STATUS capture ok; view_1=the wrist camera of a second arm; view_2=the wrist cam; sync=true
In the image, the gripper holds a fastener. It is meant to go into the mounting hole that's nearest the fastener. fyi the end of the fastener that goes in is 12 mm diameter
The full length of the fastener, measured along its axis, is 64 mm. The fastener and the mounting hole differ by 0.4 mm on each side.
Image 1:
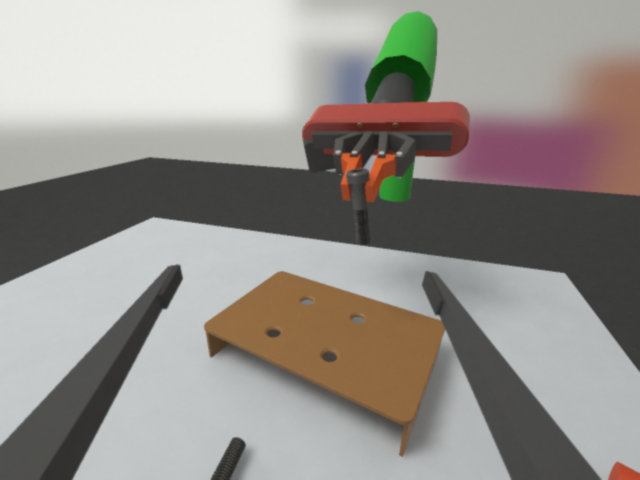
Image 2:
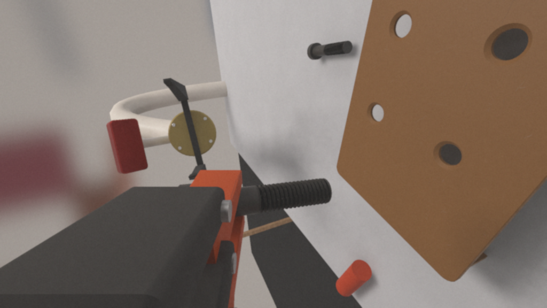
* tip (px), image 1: (363, 243)
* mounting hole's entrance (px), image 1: (358, 317)
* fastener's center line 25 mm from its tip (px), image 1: (361, 216)
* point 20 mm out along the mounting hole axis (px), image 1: (359, 300)
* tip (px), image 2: (325, 190)
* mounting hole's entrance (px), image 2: (447, 155)
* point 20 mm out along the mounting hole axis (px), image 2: (422, 163)
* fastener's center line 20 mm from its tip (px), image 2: (285, 195)
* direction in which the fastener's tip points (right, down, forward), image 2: [0.94, -0.06, 0.33]
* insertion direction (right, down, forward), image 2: [0.92, -0.21, 0.33]
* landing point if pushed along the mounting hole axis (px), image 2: (444, 154)
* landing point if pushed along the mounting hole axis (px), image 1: (357, 318)
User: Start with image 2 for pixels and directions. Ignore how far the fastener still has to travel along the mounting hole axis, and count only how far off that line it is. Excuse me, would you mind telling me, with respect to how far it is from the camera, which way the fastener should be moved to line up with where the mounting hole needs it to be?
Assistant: Nearer the camera
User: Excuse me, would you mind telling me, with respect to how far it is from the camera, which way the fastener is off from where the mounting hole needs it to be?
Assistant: Too far from the camera
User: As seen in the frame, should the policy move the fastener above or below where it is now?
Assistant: Below
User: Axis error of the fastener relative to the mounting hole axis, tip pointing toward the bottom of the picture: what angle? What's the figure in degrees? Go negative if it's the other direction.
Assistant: 8
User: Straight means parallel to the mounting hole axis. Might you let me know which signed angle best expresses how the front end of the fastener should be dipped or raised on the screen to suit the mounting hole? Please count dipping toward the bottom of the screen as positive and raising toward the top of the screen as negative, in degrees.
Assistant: -8°
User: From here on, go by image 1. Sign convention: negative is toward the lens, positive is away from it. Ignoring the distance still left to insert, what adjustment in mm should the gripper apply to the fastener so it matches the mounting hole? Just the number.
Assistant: 1.8
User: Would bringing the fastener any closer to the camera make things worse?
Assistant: Yes
